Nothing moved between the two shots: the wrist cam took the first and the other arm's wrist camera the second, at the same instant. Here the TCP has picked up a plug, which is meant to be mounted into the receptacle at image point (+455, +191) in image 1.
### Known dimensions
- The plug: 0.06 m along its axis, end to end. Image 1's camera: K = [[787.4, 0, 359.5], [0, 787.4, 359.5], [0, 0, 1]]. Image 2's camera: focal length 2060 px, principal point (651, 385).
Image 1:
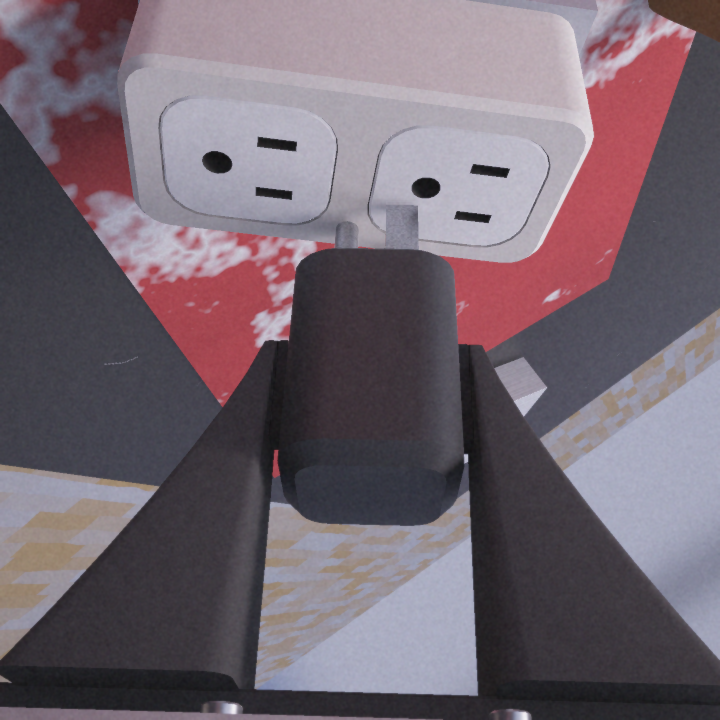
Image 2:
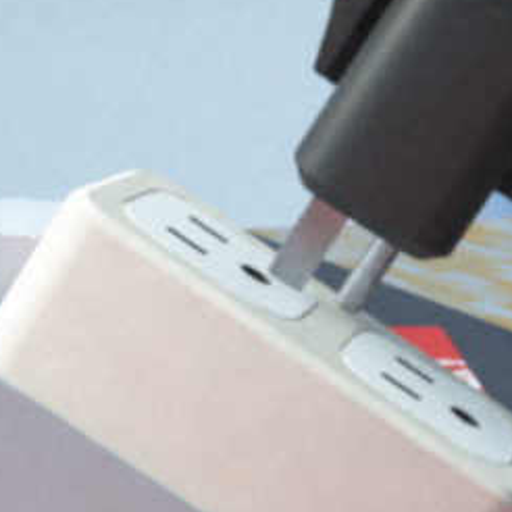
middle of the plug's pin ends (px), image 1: (375, 228)
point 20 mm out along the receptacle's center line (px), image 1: (459, 271)
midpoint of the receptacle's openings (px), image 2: (224, 253)
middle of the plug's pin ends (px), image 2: (315, 288)
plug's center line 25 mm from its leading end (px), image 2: (396, 165)
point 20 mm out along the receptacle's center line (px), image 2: (291, 150)
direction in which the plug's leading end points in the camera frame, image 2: [-0.57, 0.79, 0.22]
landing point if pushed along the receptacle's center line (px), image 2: (314, 289)
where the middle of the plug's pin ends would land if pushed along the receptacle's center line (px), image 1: (375, 227)
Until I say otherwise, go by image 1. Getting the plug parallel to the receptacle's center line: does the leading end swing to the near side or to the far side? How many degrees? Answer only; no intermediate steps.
near side, 1°
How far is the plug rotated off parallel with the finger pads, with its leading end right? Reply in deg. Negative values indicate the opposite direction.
0
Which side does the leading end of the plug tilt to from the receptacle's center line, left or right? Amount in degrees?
0°
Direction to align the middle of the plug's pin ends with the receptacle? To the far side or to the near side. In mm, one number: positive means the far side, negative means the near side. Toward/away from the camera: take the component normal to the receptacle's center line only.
-9.5
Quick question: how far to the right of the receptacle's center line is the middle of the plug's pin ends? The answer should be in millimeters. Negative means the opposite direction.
-16.1
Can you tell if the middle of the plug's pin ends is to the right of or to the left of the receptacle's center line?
left
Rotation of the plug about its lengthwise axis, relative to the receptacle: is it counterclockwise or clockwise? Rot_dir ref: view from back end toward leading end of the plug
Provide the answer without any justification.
counterclockwise
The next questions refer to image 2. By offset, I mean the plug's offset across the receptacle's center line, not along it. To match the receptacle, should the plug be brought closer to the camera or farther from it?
Closer
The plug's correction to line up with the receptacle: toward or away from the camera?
Toward
